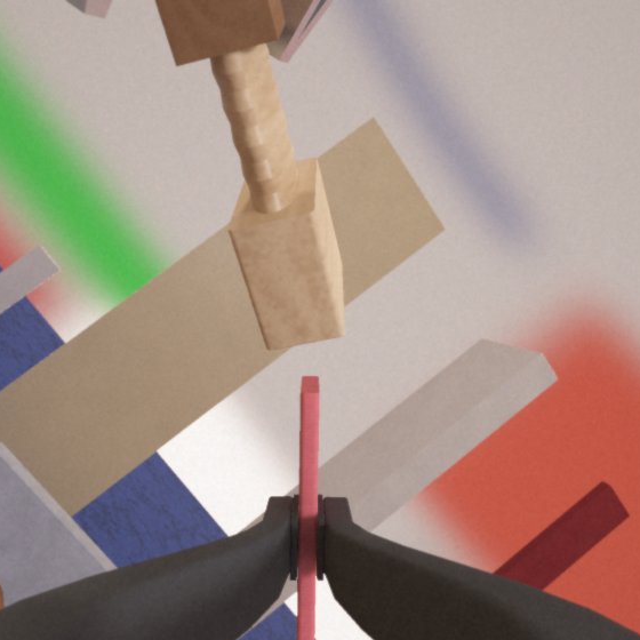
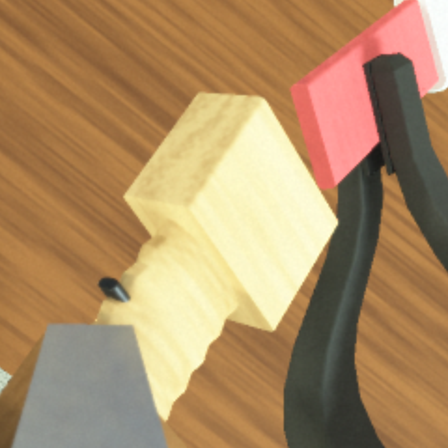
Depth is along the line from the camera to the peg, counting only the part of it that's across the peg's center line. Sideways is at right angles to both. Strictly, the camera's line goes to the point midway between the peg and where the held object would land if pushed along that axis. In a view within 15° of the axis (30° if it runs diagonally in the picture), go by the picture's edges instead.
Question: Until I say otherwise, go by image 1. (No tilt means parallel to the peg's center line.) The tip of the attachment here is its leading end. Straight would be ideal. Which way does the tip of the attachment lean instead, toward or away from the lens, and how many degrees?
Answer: Away from the lens, 25°
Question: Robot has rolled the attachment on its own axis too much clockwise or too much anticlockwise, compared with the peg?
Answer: clockwise
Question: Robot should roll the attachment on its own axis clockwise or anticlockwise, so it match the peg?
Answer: anticlockwise
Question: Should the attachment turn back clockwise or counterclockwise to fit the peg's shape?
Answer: counterclockwise
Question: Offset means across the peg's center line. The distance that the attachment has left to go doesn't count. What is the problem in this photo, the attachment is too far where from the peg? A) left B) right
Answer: A
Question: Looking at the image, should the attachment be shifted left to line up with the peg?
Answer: No
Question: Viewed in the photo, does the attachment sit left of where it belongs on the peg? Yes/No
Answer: Yes
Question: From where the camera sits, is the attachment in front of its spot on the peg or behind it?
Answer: behind
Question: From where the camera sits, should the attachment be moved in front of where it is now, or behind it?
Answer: in front
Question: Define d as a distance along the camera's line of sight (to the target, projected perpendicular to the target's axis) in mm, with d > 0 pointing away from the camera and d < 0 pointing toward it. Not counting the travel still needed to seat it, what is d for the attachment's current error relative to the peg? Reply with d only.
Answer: 2.0
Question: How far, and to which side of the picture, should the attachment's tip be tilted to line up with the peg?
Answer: 15° to the left
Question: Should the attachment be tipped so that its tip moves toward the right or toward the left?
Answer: Its tip should move toward the left.
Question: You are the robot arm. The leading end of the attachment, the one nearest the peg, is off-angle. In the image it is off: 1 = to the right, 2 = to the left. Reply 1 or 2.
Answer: 1
